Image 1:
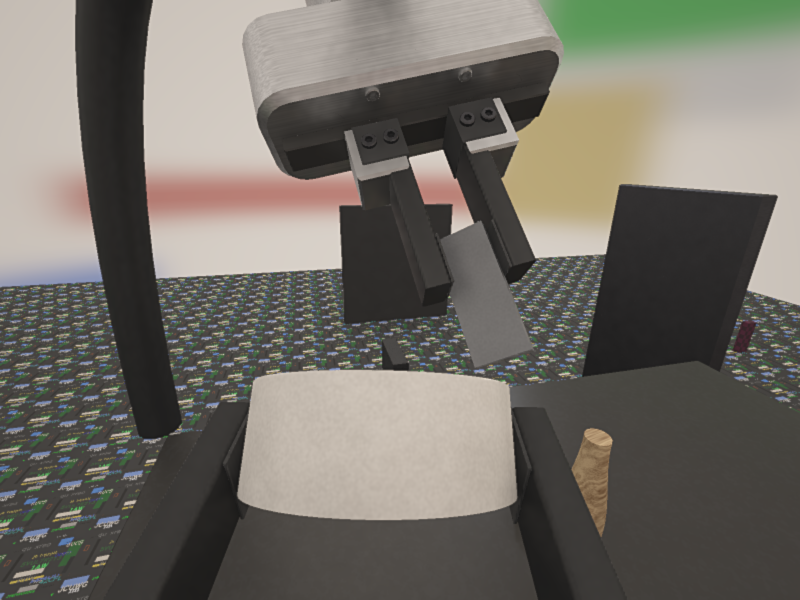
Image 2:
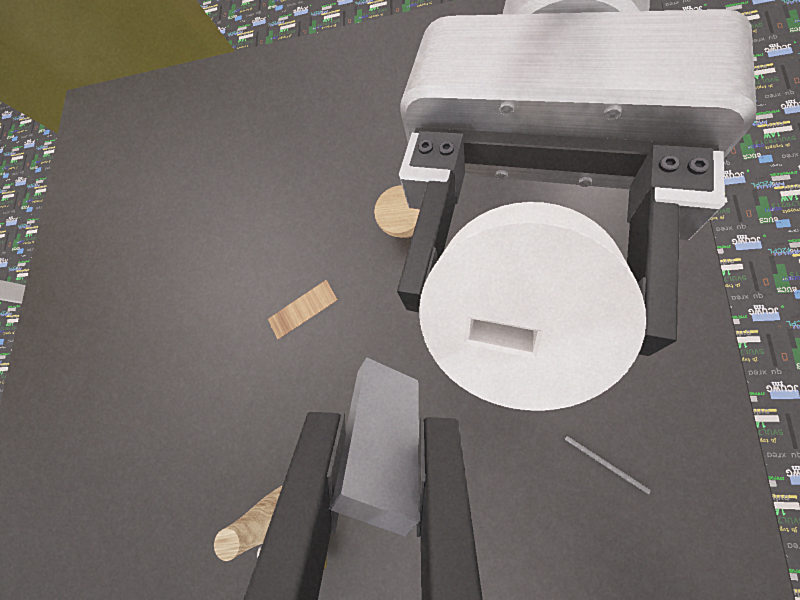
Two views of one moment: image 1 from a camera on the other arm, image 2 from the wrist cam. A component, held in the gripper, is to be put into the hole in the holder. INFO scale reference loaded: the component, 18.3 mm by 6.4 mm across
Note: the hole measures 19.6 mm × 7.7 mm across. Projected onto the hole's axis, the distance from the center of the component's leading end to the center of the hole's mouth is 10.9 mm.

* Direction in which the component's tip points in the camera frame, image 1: [0.27, 0.91, -0.31]
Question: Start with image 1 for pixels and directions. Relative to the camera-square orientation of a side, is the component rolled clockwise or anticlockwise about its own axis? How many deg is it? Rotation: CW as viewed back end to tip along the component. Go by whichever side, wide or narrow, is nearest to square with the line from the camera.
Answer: 9° clockwise
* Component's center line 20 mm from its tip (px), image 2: (383, 422)
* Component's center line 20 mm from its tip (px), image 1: (483, 301)
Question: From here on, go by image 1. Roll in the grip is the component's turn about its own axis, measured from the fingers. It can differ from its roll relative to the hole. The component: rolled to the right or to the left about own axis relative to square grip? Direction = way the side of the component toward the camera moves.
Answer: Left
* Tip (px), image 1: (504, 359)
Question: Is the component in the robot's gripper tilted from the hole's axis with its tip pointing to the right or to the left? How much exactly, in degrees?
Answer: 16° right
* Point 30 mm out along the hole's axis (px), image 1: (404, 284)
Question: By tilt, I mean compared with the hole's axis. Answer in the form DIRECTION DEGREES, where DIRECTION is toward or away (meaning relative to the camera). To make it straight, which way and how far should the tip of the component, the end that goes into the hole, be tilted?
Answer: toward 3
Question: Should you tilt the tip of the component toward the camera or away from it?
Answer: toward
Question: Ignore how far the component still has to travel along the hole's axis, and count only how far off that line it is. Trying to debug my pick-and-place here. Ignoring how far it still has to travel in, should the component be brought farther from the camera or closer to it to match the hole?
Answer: Closer
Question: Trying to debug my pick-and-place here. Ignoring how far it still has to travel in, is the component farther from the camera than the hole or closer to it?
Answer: Farther
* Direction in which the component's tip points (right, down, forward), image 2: [0.03, -0.46, 0.89]
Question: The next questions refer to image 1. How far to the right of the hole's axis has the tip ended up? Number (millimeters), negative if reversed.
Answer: 29.5
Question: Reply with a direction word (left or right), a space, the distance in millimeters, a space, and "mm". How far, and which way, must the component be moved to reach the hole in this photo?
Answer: left 29.5 mm
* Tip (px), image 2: (388, 375)
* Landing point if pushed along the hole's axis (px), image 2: (399, 356)
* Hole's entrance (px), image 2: (501, 337)
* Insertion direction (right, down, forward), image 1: [-0.02, 0.95, -0.32]
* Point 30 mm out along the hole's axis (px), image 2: (489, 404)
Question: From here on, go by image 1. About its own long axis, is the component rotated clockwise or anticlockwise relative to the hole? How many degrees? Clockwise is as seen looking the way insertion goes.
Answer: 26° clockwise
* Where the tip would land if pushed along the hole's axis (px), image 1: (507, 395)
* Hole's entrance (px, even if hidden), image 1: (403, 389)
